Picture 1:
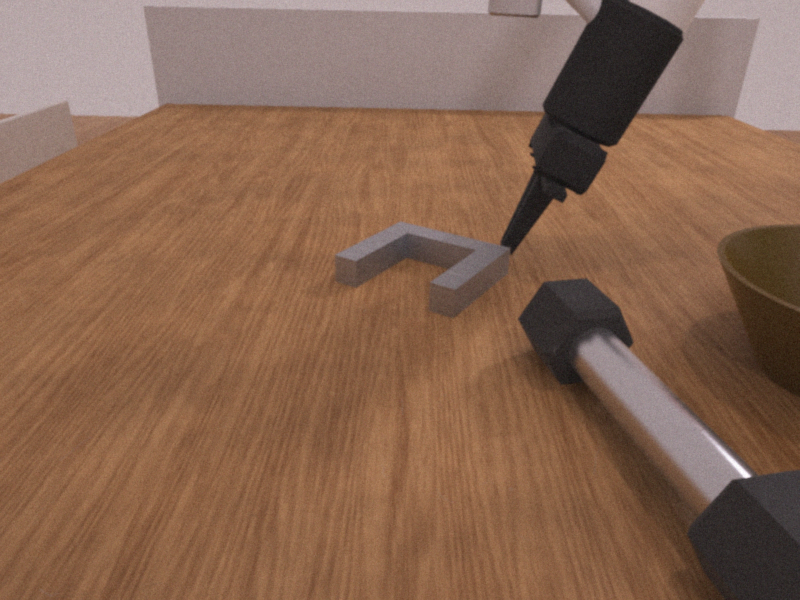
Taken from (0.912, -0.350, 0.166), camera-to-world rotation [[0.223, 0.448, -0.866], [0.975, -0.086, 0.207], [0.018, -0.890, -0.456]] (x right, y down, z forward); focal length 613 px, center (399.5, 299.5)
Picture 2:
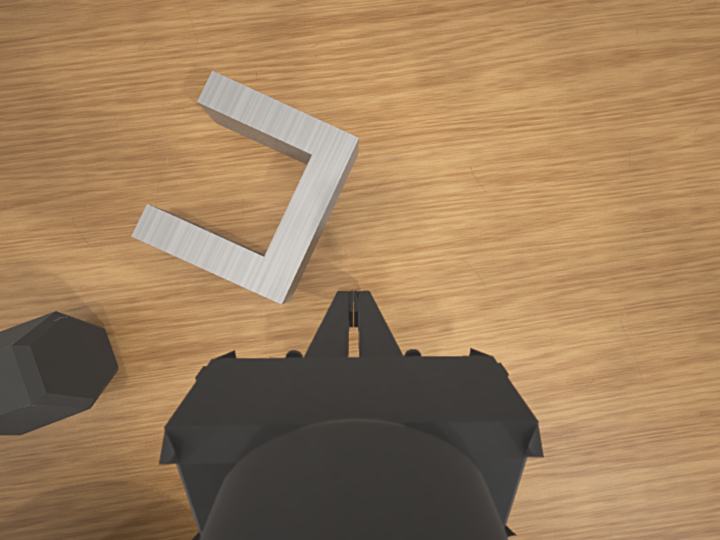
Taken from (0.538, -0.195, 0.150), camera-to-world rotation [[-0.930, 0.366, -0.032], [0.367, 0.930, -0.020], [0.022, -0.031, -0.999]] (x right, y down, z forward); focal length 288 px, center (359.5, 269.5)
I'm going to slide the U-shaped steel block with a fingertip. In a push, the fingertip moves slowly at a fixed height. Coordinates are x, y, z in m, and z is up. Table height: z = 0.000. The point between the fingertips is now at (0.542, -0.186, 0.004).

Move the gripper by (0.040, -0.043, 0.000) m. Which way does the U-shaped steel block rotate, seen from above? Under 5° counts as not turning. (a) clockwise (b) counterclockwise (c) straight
a

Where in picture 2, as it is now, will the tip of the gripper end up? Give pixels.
(248, 246)

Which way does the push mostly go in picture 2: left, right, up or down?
left

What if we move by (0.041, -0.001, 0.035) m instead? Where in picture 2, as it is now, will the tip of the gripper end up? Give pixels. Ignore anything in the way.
(252, 342)
